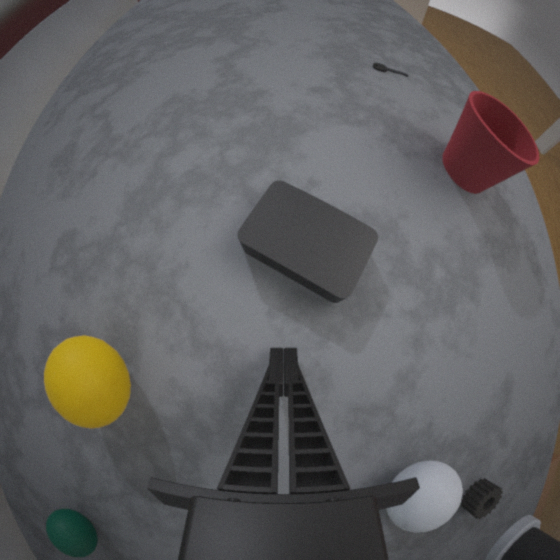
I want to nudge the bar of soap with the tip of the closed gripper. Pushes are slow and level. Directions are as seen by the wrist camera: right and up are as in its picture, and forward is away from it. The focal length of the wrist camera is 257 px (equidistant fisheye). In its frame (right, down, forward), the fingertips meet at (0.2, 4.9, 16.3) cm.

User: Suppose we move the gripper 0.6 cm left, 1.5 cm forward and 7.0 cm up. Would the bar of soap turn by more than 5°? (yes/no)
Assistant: yes

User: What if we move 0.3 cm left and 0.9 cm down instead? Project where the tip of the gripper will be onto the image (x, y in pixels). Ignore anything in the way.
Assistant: (278, 366)
